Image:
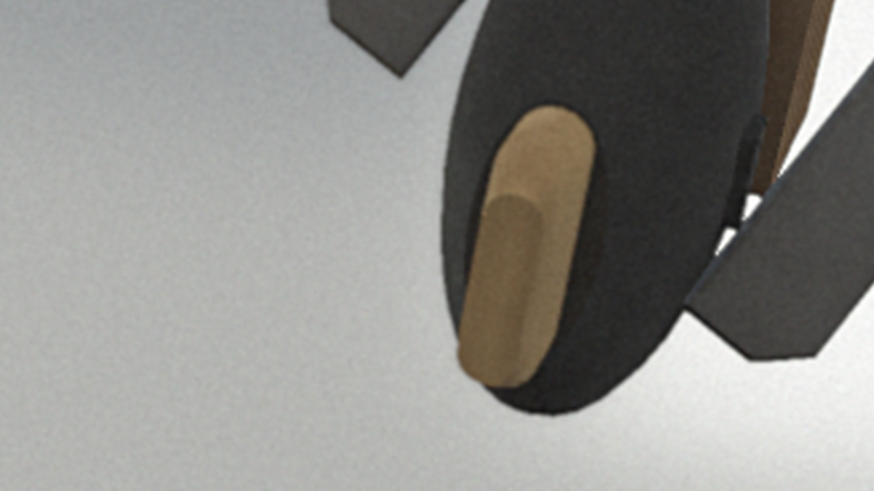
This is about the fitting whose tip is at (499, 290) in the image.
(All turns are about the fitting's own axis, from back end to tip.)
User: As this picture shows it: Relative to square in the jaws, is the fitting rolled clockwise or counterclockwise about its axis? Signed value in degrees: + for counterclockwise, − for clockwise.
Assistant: 26
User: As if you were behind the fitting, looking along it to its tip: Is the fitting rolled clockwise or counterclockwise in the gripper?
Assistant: clockwise
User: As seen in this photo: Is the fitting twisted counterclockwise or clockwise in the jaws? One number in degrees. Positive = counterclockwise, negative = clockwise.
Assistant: 26
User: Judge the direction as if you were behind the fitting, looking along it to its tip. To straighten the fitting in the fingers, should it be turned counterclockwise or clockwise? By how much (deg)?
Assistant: counterclockwise, 26°
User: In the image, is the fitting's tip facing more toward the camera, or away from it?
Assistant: toward
